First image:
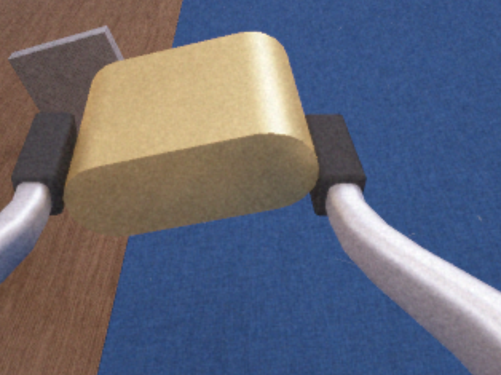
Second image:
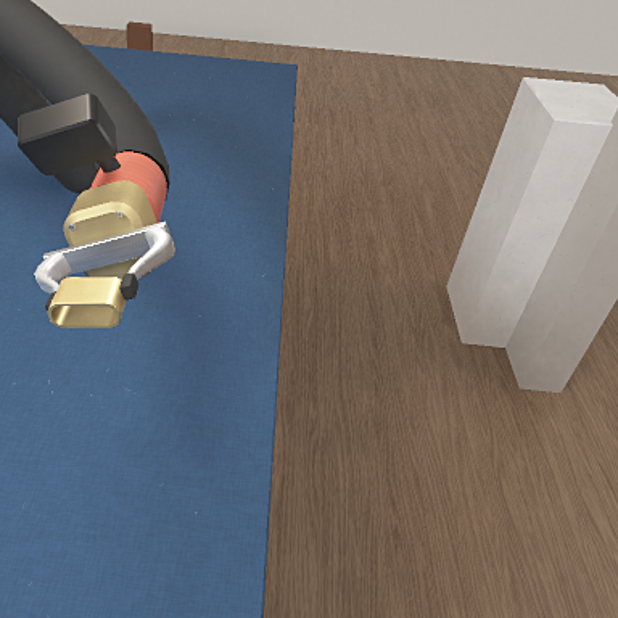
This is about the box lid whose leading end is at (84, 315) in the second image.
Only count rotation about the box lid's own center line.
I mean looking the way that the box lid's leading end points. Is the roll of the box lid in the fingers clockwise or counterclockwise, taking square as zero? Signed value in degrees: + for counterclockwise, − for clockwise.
16
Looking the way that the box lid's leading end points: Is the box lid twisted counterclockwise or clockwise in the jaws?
Counterclockwise
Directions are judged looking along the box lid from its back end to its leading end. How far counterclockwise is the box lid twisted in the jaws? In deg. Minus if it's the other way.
16
